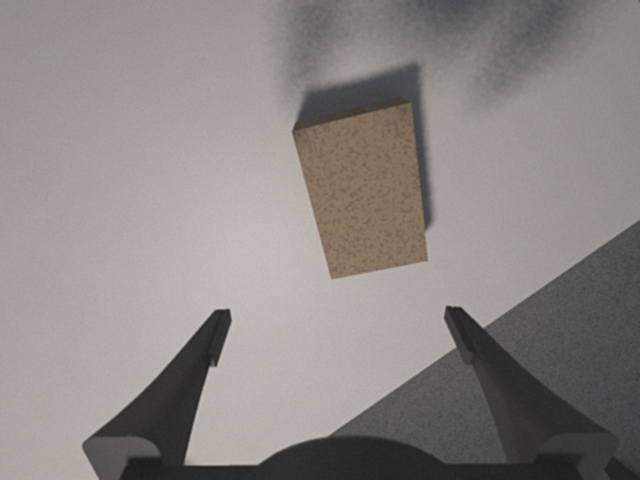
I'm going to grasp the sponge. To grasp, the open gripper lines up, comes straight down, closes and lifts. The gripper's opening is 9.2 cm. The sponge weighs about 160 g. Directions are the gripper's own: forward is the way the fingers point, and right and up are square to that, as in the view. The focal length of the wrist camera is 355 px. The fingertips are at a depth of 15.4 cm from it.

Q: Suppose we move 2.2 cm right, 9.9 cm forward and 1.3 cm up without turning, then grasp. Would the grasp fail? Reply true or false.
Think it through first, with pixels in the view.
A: Open fingertips: (294, 200) and (434, 198)
Their height above the table: 1.6 cm
Way in: clear.
The fingers overlap it by 1.3 cm from their tips.
Width at the pads: 7.0 cm
Once gripped, the pads press on it about 10° from head-on.
Weight: about 160 g
Center of mass: (363, 193), 0.3 cm horizontally from the middle of where it's gripped
The pads can hold that.
Answer: false
